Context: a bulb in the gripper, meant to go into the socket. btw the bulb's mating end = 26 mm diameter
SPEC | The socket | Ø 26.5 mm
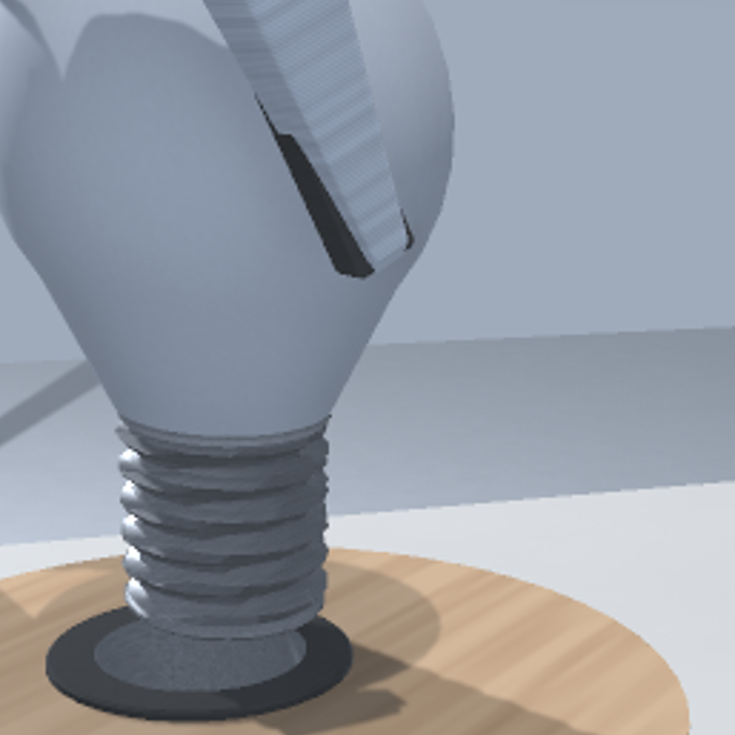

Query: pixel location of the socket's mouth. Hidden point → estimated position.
(201, 648)

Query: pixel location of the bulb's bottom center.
(226, 601)

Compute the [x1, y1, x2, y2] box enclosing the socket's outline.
[94, 611, 306, 691]

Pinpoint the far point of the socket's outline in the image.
(200, 611)

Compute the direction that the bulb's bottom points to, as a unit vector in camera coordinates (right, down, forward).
[-0.07, 0.87, 0.49]

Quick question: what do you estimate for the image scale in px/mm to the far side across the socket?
3.0

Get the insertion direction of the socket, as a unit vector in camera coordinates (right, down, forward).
[-0.03, 0.90, 0.44]

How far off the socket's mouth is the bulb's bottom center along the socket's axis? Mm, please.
4.9 mm

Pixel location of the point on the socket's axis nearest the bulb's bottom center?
(199, 612)

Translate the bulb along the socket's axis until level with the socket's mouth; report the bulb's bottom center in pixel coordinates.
(228, 637)

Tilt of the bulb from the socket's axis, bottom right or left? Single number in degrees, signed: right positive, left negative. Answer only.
-1

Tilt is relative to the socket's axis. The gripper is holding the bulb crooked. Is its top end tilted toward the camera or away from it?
toward

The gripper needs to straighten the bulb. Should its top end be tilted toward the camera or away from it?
away

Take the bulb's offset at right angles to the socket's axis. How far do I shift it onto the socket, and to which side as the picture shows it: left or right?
3.5 mm to the left
